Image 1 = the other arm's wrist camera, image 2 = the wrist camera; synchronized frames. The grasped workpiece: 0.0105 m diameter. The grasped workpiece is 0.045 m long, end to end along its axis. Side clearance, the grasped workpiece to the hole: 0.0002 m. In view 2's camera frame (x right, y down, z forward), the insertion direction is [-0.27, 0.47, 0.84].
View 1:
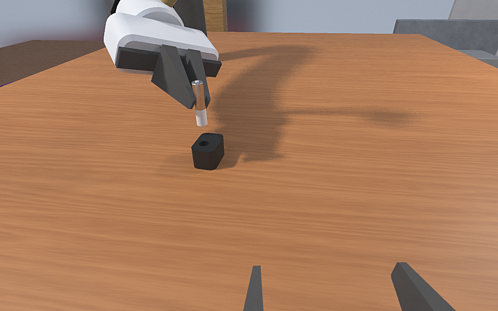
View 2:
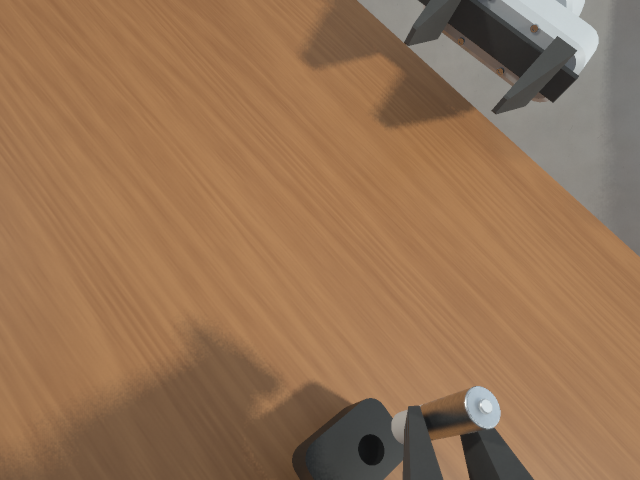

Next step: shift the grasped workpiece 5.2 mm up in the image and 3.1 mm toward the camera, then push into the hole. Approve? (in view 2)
No. That move goes the wrong way. Move the grasped workpiece 5.2 mm down in the image and 3.1 mm toward the camera. Then slide it straight in.
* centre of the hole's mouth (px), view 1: [203, 143]
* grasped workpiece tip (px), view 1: [202, 124]
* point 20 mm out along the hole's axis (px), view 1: [201, 127]
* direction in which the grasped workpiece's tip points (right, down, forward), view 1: [0.01, 0.81, 0.58]
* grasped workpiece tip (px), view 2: [404, 428]
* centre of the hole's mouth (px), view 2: [371, 449]
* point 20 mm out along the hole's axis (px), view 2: [392, 447]
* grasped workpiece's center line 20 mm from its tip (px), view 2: [435, 420]
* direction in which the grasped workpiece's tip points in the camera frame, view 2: [-0.29, 0.50, 0.82]
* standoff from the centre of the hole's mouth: 26.0 mm
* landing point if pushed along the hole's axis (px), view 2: [375, 433]
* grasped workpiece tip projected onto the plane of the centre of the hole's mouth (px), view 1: [204, 146]
